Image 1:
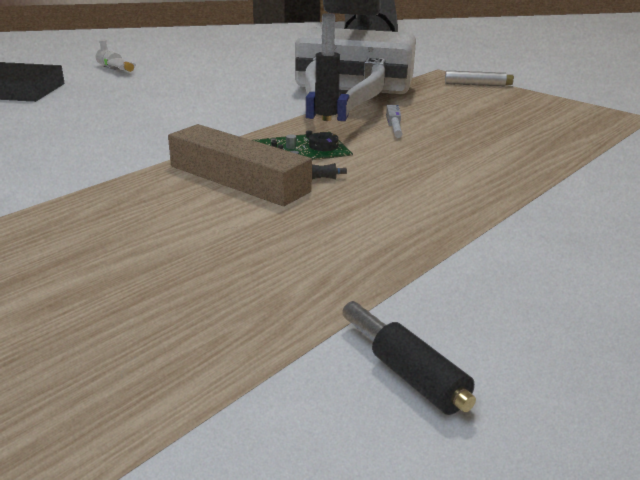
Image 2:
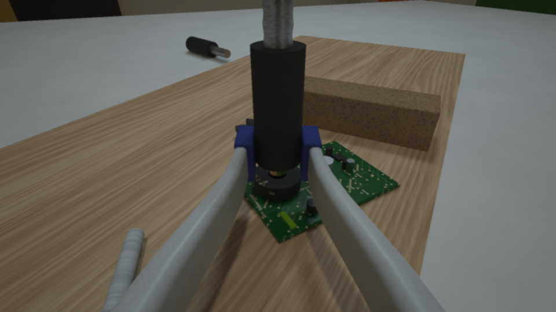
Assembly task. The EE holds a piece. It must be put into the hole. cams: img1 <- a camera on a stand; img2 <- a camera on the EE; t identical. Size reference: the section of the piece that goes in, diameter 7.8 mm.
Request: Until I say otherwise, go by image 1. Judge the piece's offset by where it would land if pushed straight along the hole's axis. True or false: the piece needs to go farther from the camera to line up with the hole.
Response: False

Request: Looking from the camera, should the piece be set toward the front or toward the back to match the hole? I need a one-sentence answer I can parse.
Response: It should be set toward the front.

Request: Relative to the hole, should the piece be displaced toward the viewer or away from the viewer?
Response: Toward the viewer

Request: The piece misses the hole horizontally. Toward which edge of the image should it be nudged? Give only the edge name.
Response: left

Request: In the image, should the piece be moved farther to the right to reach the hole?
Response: No
